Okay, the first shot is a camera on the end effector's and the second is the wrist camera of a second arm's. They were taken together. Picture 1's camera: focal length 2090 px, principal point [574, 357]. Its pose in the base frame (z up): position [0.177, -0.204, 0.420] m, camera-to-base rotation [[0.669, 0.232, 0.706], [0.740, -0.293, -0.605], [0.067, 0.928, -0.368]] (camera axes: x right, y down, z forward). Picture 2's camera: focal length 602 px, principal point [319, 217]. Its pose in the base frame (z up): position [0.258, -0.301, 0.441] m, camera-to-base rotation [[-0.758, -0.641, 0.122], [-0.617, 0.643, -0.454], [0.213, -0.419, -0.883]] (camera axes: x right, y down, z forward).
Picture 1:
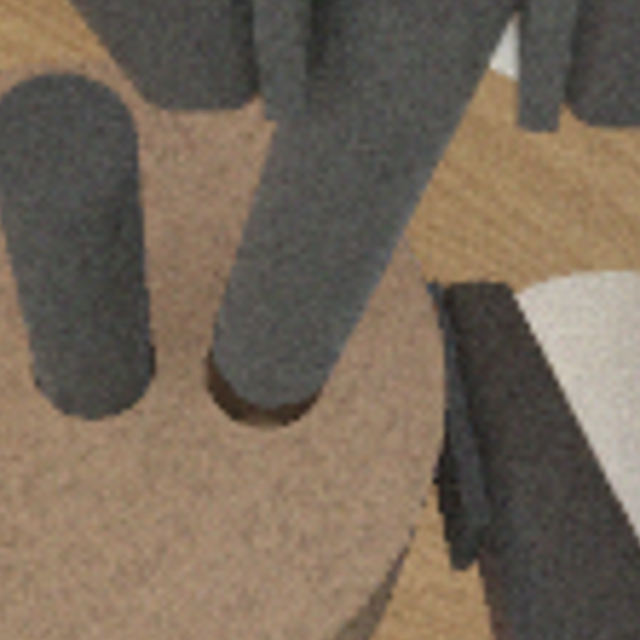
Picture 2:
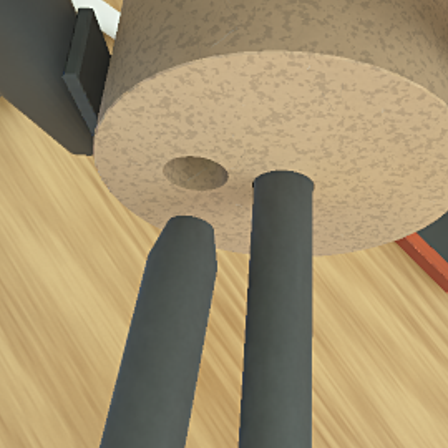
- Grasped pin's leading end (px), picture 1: [267, 365]
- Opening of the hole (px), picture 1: [265, 371]
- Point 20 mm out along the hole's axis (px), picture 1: [271, 290]
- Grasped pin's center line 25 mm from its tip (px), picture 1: [306, 266]
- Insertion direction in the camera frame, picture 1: [-0.16, 0.33, 0.93]
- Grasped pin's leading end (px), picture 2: [190, 227]
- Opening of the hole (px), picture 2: [195, 174]
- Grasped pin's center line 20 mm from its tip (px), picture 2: [163, 354]
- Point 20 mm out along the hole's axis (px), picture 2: [183, 286]
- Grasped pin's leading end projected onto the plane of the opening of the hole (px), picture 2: [197, 163]
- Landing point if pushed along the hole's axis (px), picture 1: [263, 408]
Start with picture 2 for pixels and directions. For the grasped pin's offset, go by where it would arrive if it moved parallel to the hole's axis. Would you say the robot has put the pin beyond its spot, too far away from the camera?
No
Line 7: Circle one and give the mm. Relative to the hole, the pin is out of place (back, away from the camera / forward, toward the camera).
Forward, toward the camera, 3.5 mm
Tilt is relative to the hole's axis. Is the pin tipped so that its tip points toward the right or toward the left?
Its tip points toward the right.
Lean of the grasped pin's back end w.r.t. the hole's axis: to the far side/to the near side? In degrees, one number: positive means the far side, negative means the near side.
-3
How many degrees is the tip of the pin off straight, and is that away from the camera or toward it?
3°, away from the camera
